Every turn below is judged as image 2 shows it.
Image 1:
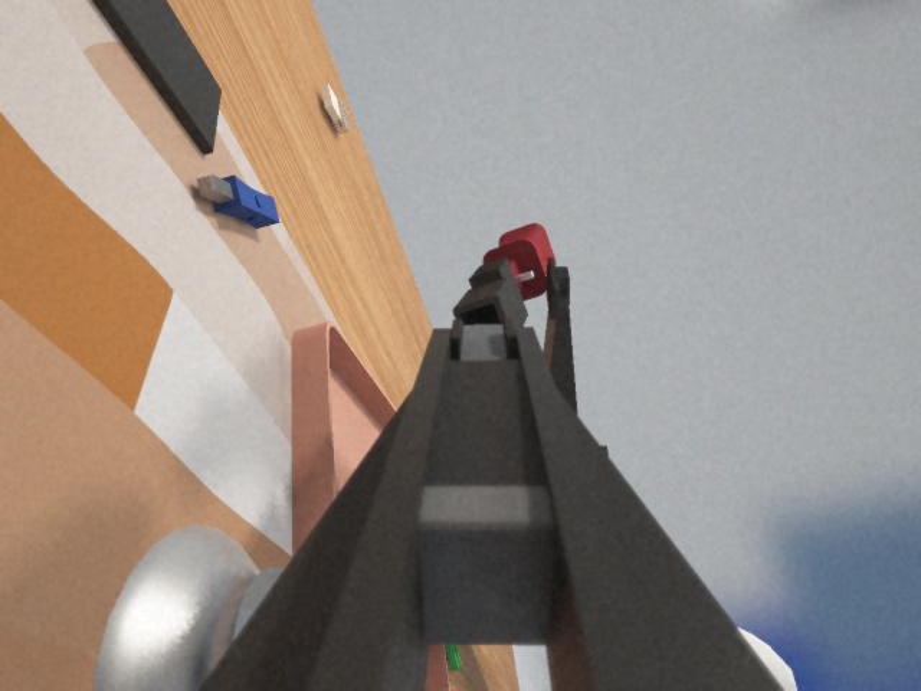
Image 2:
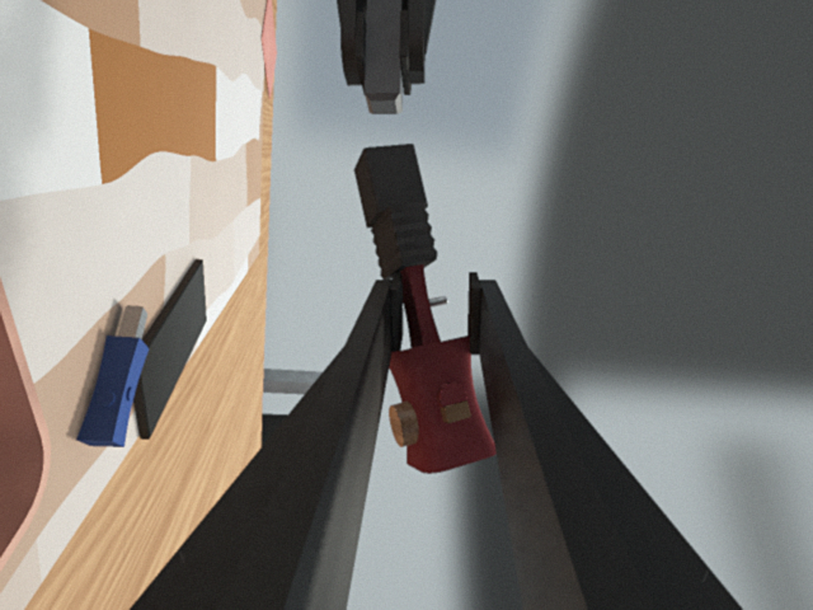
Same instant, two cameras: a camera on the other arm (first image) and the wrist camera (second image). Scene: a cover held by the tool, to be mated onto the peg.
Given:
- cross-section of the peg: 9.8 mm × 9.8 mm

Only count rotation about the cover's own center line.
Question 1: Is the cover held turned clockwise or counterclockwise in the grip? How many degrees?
21° clockwise
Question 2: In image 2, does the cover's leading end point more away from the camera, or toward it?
Away
